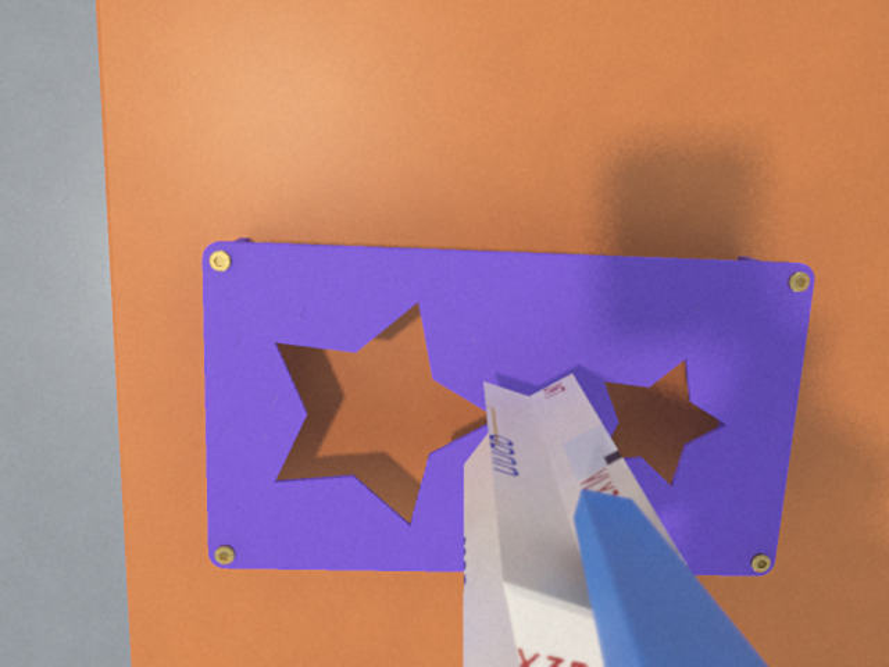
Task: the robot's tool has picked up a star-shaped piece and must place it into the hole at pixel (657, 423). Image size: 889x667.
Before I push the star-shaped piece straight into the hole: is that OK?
Not yet. Tilt the star-shaped piece's back end 4° right and 3° down in the image, pivoting on its tip. Roll it 10° counterclockwise, as seen from its back end. Move the star-shaped piece 43 mm right and 6 mm down in the image. Then push it straight in.
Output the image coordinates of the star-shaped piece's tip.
(532, 435)
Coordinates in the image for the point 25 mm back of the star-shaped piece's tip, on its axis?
(540, 465)
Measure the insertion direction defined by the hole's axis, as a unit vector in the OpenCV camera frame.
[-0.05, -0.21, 0.98]
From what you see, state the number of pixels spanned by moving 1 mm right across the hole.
3.2
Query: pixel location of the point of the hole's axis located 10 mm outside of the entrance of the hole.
(667, 434)
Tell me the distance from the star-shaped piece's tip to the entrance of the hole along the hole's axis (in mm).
24
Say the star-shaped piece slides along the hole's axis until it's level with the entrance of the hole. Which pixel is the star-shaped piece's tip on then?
(520, 408)
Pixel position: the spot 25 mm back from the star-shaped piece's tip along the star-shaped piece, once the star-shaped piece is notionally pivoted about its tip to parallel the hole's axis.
(548, 470)
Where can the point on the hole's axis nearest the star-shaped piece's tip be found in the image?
(684, 451)
